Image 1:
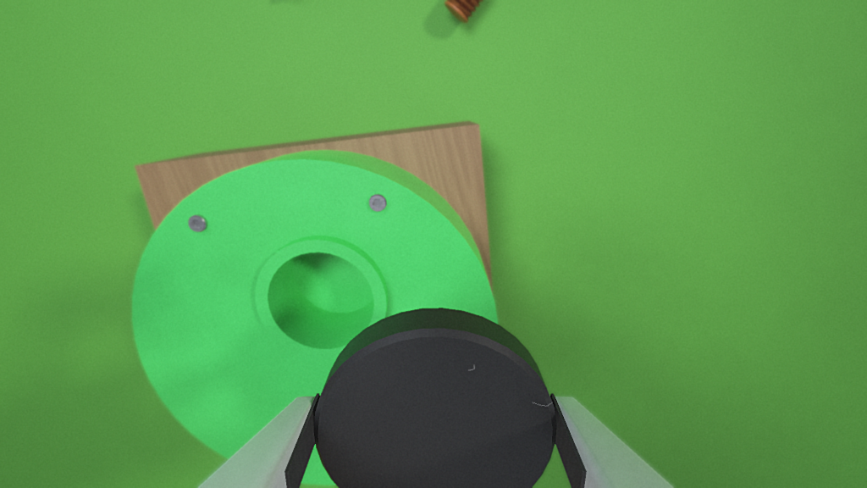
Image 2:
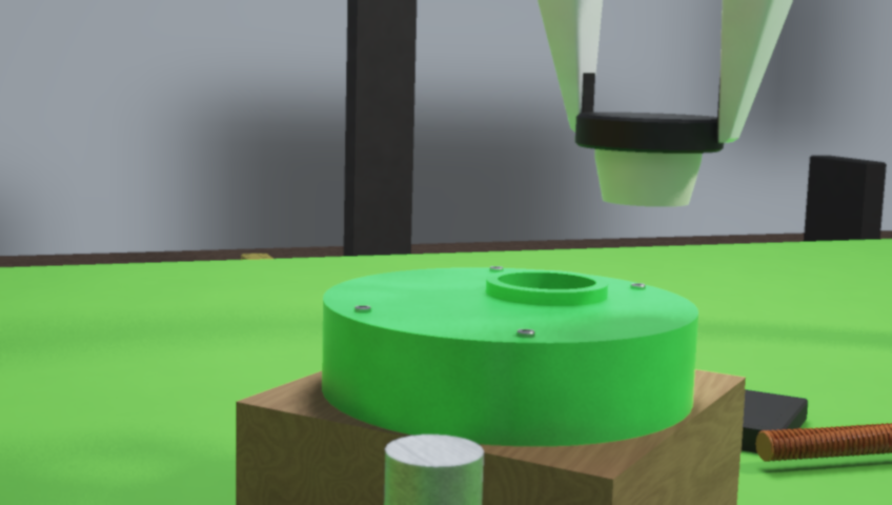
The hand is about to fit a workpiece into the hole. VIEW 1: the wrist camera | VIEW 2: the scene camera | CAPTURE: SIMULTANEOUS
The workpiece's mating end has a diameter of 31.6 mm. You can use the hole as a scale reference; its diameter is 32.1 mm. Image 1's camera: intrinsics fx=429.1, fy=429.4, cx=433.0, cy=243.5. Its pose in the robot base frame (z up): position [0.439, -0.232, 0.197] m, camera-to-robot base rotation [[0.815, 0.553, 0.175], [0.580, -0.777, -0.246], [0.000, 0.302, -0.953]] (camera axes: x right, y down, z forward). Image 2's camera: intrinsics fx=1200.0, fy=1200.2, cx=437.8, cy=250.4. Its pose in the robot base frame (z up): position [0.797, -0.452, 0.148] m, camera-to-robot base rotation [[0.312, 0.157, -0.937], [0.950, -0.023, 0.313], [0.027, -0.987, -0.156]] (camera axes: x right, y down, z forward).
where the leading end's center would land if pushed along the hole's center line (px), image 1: (434, 306)
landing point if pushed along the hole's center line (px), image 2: (640, 295)
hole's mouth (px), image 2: (546, 280)
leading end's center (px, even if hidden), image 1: (434, 359)
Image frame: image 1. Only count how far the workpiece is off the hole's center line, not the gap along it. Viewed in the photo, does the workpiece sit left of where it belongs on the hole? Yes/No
No
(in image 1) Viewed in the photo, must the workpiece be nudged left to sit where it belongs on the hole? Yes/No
Yes
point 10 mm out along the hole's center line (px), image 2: (548, 250)
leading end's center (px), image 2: (645, 201)
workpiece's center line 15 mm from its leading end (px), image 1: (435, 400)
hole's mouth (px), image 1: (321, 302)
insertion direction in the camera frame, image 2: [-0.03, 0.99, 0.16]
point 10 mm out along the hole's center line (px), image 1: (312, 317)
